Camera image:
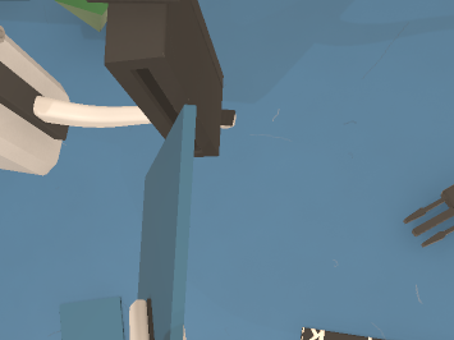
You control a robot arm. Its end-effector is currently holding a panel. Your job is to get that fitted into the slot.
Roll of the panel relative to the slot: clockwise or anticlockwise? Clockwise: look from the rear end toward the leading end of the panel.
Clockwise

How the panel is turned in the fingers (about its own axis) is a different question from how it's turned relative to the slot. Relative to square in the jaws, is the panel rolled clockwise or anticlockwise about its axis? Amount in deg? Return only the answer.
0°

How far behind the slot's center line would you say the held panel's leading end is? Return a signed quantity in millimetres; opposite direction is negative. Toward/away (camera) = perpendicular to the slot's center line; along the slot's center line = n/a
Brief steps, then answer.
Leading end at [164, 149], slot at [174, 120]
Gap along the axis ≈ 8.7 mm
Pushed straight in, it lands at [167, 110]
Its miss has a component of 10.0 px toward the viewer
Scale that way ≈ 1.53 px/mm
Offset = 10.0 / 1.53 = 6.5 mm
Answer: -6.5

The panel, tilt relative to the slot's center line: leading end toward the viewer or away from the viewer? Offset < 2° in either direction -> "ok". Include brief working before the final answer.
If it were straight, the panel would be seen about 74° from end-on
It's seen about 74° from end-on
Its rear end leans 74 - 74 = 0°
Answer: ok

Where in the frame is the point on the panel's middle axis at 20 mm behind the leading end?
[159, 239]

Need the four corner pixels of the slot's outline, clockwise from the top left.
[133, 71], [146, 69], [200, 152], [192, 152]

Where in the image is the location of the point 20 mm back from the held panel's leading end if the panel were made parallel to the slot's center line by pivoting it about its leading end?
[159, 239]

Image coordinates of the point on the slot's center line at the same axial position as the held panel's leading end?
[171, 157]

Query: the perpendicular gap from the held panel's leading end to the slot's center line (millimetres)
6.8
